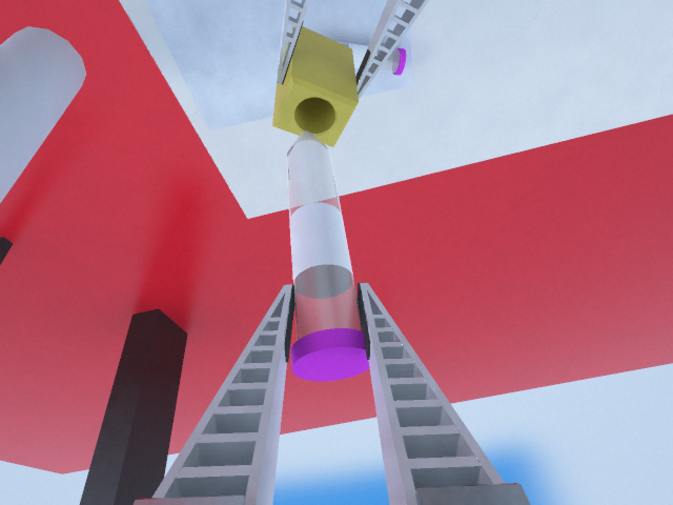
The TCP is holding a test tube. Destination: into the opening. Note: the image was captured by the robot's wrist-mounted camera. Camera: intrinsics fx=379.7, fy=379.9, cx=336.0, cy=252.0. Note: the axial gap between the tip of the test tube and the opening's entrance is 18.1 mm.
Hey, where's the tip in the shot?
(305, 135)

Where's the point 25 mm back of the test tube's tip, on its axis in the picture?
(309, 166)

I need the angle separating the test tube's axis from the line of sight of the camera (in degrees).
34

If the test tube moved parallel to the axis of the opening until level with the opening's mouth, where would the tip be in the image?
(306, 114)

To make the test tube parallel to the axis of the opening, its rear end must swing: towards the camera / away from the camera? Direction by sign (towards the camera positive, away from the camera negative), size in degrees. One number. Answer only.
-3

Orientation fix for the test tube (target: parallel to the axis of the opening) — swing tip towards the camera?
yes

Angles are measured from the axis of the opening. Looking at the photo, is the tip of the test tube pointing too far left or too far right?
It's pointing too far left.

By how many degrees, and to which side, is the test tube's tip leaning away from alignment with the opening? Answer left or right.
5 degrees, left

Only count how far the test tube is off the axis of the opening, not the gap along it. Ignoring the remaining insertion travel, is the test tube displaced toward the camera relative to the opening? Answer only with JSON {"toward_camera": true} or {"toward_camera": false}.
{"toward_camera": true}

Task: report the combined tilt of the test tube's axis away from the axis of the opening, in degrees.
6
